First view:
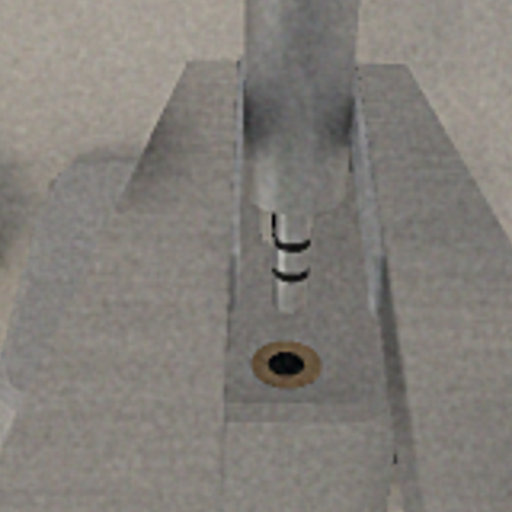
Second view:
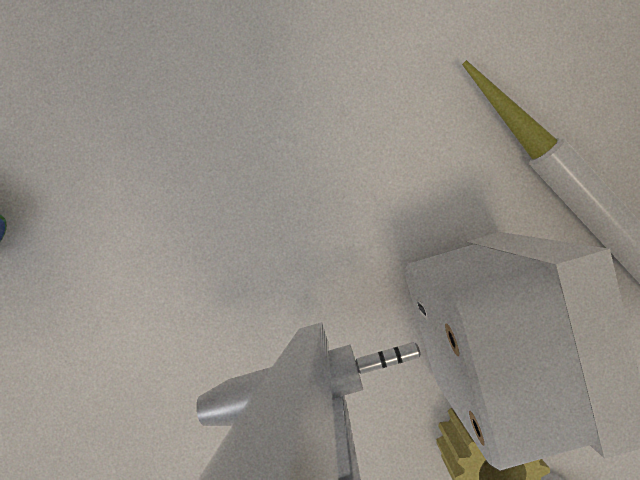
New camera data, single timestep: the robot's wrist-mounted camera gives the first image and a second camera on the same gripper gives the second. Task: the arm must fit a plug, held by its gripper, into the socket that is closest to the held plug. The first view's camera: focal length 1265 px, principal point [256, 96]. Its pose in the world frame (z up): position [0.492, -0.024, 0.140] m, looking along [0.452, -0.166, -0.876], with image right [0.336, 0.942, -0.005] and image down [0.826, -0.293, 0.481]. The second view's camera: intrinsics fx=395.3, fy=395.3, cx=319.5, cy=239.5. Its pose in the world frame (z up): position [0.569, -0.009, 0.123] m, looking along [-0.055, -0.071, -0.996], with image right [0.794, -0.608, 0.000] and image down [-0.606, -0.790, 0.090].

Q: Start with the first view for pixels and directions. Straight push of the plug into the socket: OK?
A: Yes. It's lined up and straight, so guide it straight in.
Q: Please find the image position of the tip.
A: [289, 306]
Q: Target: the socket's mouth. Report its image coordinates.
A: [286, 364]
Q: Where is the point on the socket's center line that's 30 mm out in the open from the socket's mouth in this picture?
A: [296, 107]
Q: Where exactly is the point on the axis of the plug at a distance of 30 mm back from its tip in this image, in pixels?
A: [301, 31]
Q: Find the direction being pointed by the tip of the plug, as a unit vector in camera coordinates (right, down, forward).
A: [-0.02, 0.88, 0.48]
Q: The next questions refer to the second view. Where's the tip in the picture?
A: [418, 349]
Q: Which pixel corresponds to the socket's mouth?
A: [452, 339]
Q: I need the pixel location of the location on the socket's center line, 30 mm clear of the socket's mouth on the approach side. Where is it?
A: [319, 378]
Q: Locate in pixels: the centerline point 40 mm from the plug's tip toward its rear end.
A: [243, 399]
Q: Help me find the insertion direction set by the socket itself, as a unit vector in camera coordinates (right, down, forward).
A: [0.96, -0.29, -0.03]
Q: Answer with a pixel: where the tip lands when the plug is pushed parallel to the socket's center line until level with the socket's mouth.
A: [452, 339]
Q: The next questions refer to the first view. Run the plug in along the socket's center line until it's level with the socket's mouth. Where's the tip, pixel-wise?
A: [287, 365]
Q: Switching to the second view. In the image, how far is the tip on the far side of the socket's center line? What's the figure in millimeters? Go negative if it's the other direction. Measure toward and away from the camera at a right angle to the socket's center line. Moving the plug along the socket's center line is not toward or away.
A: -0.1
